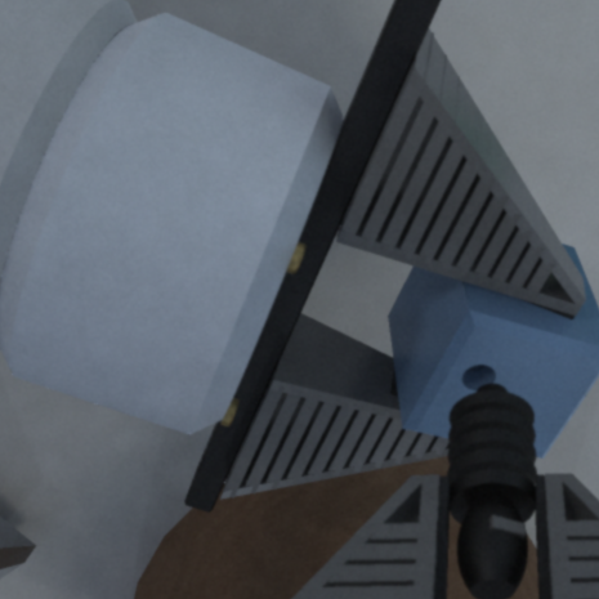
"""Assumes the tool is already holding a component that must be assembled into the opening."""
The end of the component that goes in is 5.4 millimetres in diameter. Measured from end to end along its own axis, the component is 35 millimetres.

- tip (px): [491, 393]
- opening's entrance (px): [478, 377]
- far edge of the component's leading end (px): [494, 404]
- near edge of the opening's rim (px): [476, 365]
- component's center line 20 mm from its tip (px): [492, 498]
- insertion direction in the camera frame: [-0.20, -0.62, 0.76]
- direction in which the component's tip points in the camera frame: [-0.04, -0.70, 0.71]
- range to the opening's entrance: 17.4 cm
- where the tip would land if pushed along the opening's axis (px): [477, 332]
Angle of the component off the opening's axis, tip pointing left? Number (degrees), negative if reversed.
-10
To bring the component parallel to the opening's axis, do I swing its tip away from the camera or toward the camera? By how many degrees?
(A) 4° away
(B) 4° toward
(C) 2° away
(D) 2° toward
A
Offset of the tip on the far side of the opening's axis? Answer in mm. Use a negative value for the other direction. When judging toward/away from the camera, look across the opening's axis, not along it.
-10.4
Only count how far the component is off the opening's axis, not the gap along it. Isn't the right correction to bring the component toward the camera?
No
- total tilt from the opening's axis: 11°
